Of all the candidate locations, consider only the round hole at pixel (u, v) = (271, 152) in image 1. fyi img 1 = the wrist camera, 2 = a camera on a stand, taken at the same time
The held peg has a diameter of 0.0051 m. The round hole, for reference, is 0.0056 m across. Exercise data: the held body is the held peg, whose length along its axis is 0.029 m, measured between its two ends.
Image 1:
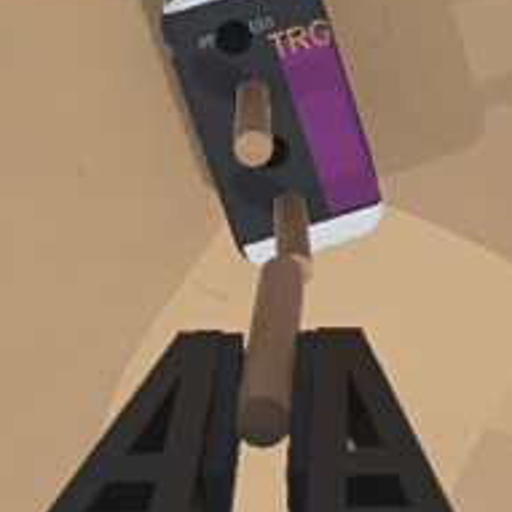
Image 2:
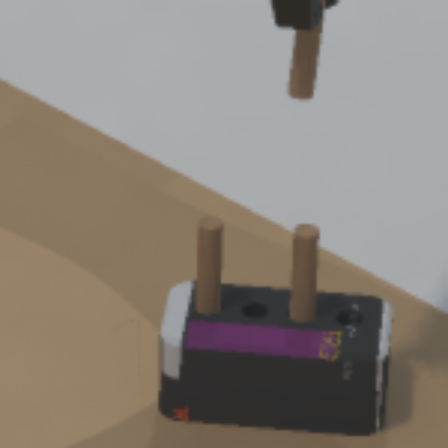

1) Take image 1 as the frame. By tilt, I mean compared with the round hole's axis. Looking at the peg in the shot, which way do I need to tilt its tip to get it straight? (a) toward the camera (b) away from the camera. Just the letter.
a
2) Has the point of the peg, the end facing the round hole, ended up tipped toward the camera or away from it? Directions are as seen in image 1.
Away from it
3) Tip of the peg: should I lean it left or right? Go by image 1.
Left.
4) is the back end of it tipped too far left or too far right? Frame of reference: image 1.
left
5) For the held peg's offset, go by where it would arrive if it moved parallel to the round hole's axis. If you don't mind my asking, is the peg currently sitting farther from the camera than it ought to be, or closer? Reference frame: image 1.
closer
